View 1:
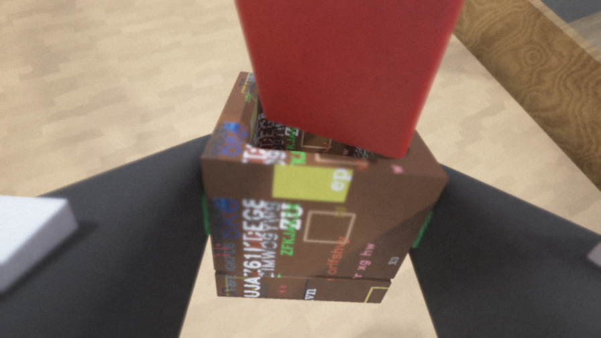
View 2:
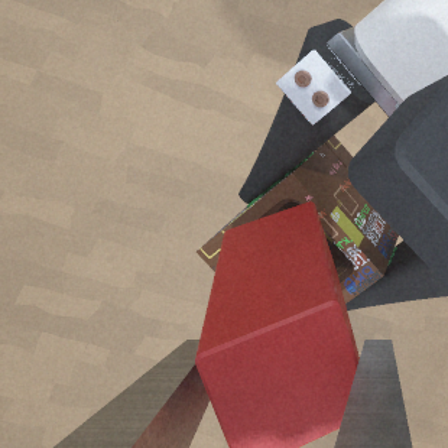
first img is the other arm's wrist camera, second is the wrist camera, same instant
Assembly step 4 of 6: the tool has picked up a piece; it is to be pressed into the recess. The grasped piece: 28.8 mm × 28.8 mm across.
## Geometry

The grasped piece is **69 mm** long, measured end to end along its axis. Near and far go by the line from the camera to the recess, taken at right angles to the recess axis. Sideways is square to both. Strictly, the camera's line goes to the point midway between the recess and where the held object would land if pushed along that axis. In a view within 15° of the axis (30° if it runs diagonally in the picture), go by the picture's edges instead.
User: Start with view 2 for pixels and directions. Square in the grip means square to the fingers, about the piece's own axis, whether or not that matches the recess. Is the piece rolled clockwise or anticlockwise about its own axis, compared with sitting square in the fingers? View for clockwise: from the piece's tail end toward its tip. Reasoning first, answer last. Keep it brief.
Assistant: Across its tip, its midline runs from (239, 270) to (324, 239)
Square in the fingers, that would run from (237, 260) to (325, 249)
So it's rolled about 15° anticlockwise
Final answer: Anticlockwise
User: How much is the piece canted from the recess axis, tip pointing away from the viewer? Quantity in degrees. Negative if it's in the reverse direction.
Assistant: 17
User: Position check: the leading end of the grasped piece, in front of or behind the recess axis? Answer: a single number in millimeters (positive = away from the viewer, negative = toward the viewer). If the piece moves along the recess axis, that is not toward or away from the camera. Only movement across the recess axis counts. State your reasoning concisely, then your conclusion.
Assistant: View 2: tip at (282, 254), recess at (289, 263)
View 1: tip at (352, 91), recess at (320, 112)
Let g be the gap along the axis, d the offset away from view 2's camera, and s the offset to the right in view 2
s ≈ -3.5 mm
In view 2 it looks -1.2 mm out along the axis: 0.58 g + 0.82 d + 0.01 s = -1.2
In view 1 it looks 5.4 mm out along the axis: 0.91 g + 0.39 d - 0.16 s = 5.4
Solving: g = 8.5 mm, d = -7.4 mm
Final answer: -7.4
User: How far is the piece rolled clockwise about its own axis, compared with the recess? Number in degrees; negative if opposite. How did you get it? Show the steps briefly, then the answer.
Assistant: Across its tip, its midline runs from (239, 270) to (324, 239)
Matched to the recess, that would run from (249, 285) to (315, 225)
So it's rolled about 25° clockwise
Final answer: 25
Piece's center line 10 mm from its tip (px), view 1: (355, 50)
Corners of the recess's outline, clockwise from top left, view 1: (259, 81), (371, 92), (405, 155), (243, 141)
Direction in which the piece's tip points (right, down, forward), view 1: [0.08, 0.54, 0.84]
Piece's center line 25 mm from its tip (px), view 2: (284, 290)
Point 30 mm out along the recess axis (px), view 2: (250, 316)
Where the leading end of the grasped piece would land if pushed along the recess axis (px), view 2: (292, 242)
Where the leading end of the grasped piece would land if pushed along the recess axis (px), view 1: (343, 126)
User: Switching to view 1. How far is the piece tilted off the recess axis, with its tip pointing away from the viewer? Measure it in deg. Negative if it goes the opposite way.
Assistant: 22
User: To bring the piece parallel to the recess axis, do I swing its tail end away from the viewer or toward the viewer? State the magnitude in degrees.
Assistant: Away, 22°
